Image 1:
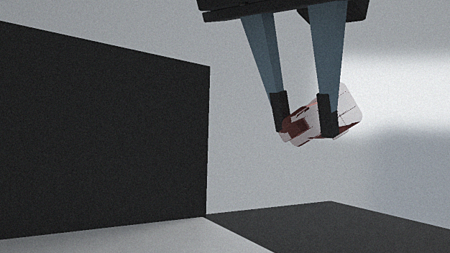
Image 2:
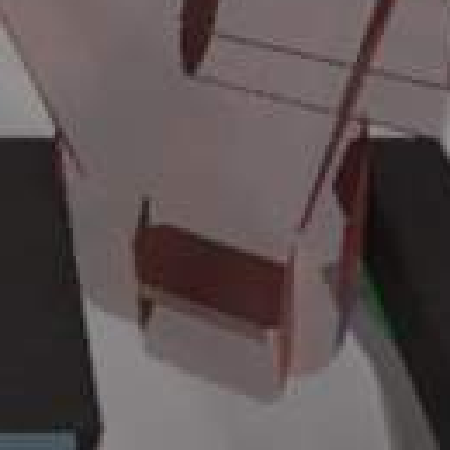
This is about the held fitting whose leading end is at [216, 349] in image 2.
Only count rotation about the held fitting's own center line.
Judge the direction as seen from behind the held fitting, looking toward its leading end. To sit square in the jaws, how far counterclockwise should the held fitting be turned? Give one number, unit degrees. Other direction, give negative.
31
